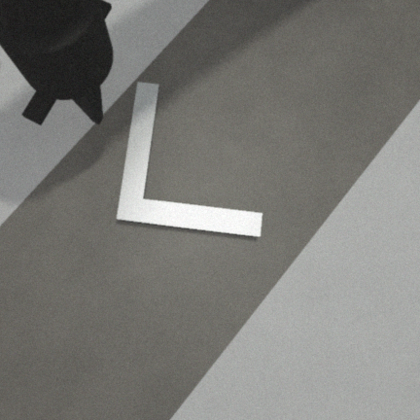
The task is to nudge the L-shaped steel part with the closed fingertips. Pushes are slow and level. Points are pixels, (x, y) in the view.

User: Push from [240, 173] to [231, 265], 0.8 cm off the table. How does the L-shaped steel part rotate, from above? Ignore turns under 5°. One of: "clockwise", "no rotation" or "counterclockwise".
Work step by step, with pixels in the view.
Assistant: In the view, it goes mostly down.
The center of mass is at [166, 181].
The push's line passes right of the center of mass.
Pushing down, right of the center of mass, turns it clockwise.
Answer: clockwise
